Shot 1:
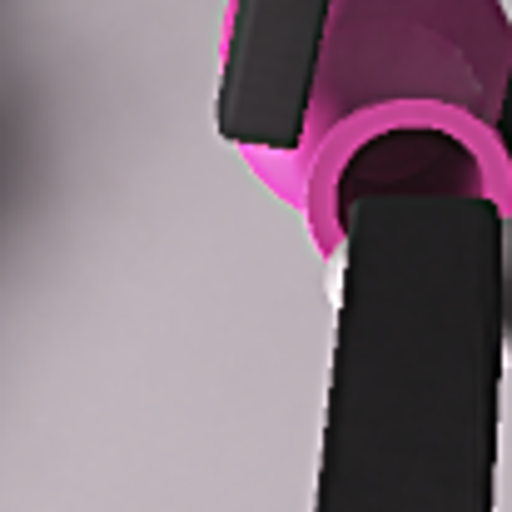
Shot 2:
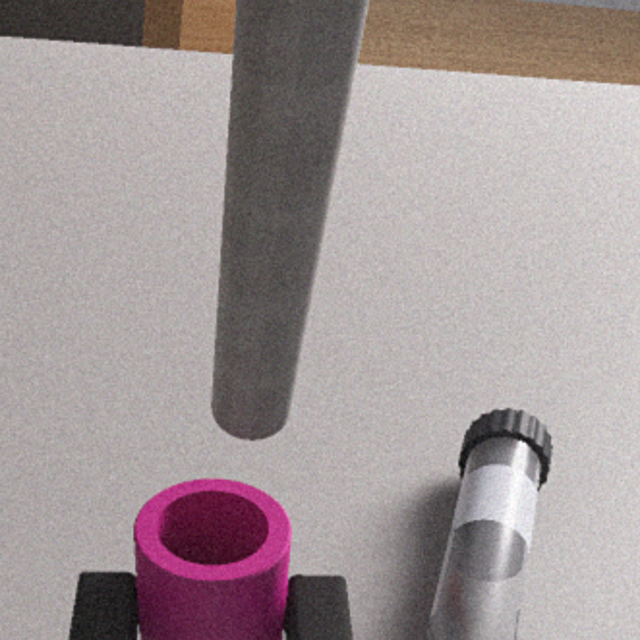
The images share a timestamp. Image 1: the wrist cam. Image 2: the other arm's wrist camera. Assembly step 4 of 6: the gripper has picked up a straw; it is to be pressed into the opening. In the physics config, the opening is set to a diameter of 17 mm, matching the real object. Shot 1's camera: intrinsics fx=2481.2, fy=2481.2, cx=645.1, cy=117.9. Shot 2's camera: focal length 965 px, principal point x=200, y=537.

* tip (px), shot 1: x=379, y=278
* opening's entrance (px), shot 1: x=411, y=198
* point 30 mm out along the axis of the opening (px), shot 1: x=443, y=300
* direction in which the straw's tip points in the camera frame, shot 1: [-0.23, 0.05, 0.97]
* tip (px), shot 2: x=250, y=406
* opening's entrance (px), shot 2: x=212, y=526
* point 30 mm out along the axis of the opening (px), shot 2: x=214, y=353
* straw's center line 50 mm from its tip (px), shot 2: x=290, y=95
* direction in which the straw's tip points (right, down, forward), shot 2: [-0.03, 0.45, 0.89]
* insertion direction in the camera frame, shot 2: [0.00, 0.74, 0.67]
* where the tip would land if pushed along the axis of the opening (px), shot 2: x=246, y=516
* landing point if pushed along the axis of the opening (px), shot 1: x=361, y=212
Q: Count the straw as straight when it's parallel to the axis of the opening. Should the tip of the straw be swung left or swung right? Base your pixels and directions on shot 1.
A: It should be swung right.
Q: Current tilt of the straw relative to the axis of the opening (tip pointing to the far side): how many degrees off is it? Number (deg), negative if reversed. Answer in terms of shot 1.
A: 20
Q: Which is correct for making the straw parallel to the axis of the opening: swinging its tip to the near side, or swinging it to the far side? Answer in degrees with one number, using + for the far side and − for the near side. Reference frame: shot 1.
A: -20
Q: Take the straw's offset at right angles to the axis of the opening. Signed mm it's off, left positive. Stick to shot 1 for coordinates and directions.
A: 5.6 mm
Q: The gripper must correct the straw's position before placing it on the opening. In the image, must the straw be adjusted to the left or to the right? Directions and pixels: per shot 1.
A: To the right
